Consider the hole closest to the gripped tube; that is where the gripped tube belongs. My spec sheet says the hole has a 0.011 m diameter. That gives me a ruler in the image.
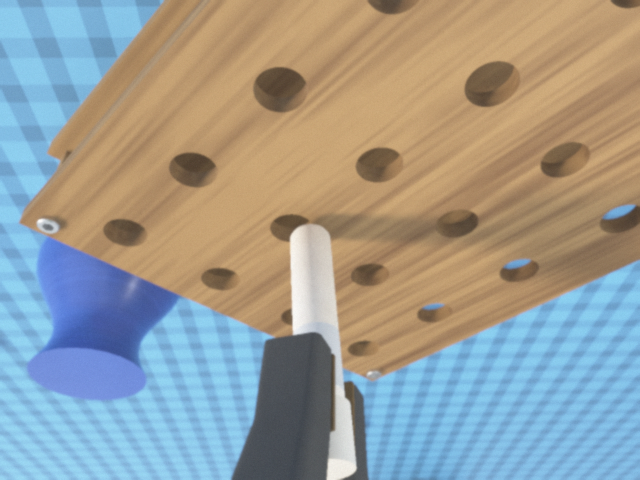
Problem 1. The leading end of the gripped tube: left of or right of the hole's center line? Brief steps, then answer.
Leading end at (310,236), hole at (291,228)
Gap along the axis ≈ 3.6 mm
Pushed straight in, it lands at (309,225)
Its miss has a component of 18.3 px right
Scale that way ≈ 3.9 px/mm
Offset = 18.3 / 3.9 = 4.7 mm
Answer: right

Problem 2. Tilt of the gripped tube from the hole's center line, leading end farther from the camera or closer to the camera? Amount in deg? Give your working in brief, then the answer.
Leading end at (310,236)
20 mm back along its center line: (314,301)
If it were straight, that would be at (311,302)
The difference has a component of 0.6 px closer to the camera
At about 2.41 px/mm, that's 0.6 / 2.41 = 0.2 mm
Its back end leans asin(0.2 / 20) = 1° that way, so its leading end points farther from the camera
Answer: 1° farther

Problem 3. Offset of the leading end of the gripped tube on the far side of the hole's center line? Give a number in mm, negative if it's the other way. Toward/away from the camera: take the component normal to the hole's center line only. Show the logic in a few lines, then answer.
Leading end at (310,236), hole at (291,228)
Gap along the axis ≈ 3.6 mm
Pushed straight in, it lands at (309,225)
Its miss has a component of 3.1 px closer to the camera
Scale that way ≈ 2.55 px/mm
Offset = 3.1 / 2.55 = 1.2 mm
Answer: -1.2

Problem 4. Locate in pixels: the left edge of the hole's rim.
(270,228)

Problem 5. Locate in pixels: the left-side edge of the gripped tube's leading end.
(292,236)

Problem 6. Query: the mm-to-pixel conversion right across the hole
3.9

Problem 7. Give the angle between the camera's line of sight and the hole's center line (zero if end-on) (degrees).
49

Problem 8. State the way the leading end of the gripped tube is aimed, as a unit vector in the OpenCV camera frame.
[-0.06, -0.76, 0.64]

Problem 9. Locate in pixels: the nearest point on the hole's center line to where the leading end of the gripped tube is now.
(291,239)
